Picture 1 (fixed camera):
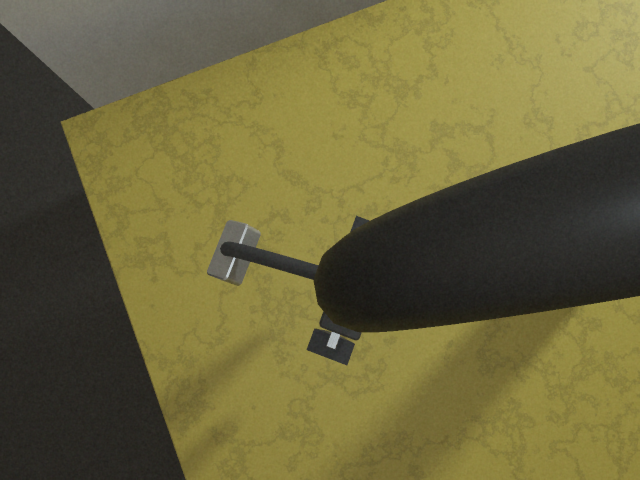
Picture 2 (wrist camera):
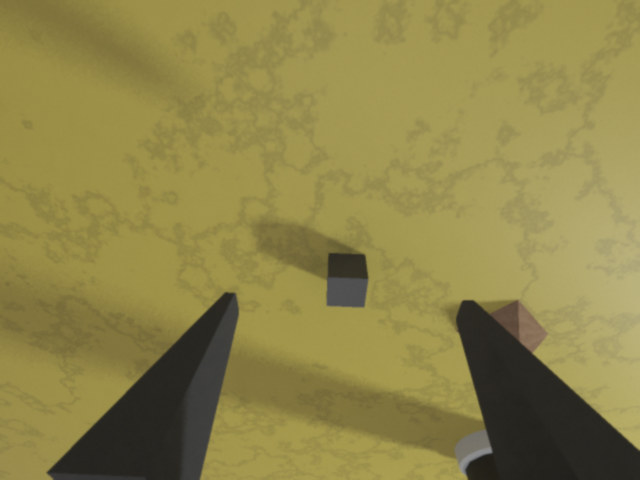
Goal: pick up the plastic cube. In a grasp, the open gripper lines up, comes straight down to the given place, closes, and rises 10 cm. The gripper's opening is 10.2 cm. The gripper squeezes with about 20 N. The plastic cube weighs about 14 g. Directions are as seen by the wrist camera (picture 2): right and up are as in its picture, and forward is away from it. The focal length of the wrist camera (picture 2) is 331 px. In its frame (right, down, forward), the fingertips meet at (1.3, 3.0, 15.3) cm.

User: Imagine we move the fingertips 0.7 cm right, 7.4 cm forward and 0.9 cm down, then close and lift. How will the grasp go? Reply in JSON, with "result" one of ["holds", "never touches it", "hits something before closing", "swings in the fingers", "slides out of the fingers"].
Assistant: {"result": "holds"}
